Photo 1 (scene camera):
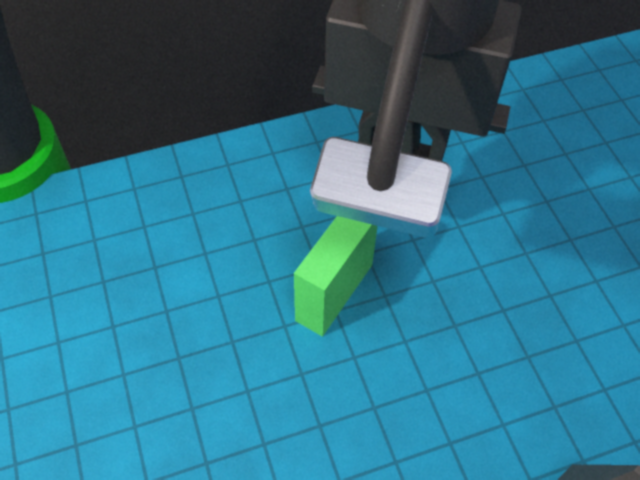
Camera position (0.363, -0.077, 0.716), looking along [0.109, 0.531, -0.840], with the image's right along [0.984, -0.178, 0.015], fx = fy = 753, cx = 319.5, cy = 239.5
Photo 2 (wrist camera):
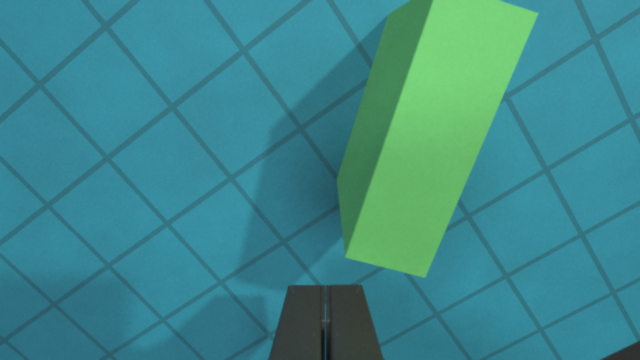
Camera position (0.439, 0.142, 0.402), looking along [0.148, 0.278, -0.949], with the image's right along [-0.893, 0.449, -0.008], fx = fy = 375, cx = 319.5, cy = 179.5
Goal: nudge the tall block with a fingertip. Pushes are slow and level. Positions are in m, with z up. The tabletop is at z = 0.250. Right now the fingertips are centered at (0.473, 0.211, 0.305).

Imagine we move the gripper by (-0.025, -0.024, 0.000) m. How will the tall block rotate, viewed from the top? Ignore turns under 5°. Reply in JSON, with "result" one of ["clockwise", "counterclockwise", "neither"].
{"result": "neither"}

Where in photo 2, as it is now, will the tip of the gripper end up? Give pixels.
(367, 221)
